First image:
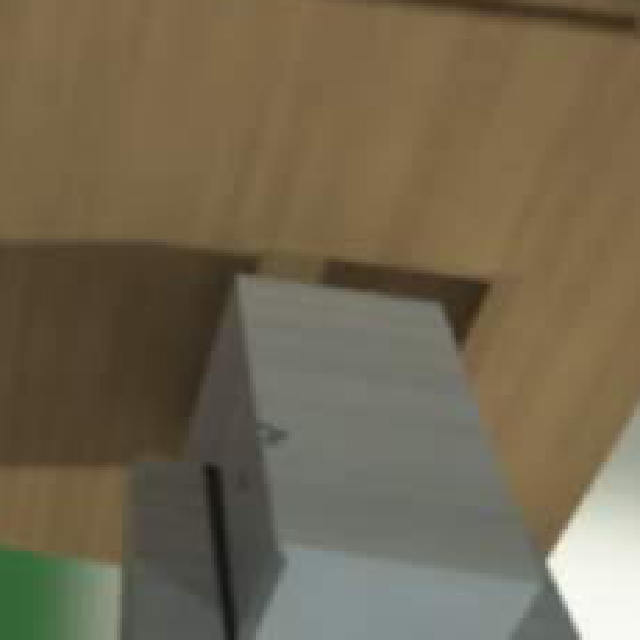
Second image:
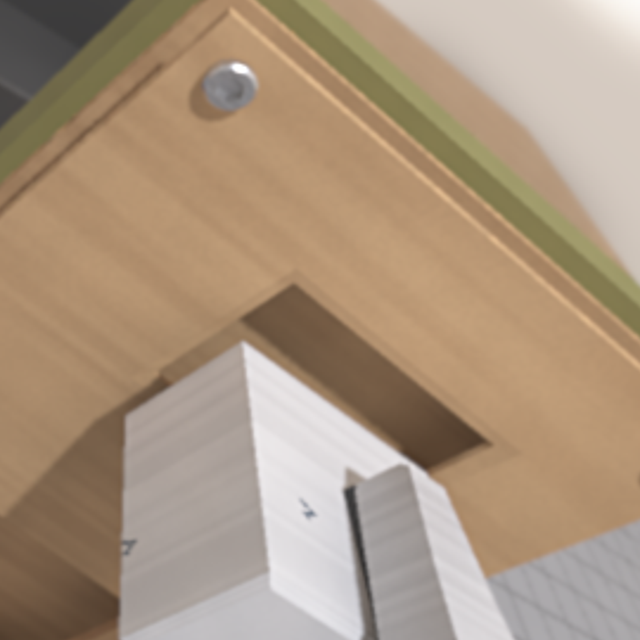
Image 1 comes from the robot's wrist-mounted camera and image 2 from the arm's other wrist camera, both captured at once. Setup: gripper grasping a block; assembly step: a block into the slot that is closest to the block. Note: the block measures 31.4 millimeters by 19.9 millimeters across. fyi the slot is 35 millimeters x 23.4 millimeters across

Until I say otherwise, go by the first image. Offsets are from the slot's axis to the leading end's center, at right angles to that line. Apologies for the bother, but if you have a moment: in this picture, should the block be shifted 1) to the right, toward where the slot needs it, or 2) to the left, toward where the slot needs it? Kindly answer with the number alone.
1
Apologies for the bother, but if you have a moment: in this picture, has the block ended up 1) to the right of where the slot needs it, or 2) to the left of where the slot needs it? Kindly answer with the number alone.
2
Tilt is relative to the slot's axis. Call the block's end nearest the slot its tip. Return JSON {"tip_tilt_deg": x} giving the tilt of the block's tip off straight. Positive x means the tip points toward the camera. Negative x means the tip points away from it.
{"tip_tilt_deg": 3}
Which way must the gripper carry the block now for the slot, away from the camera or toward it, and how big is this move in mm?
Away from the camera, 4.8 mm.
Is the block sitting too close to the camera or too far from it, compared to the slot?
Too close
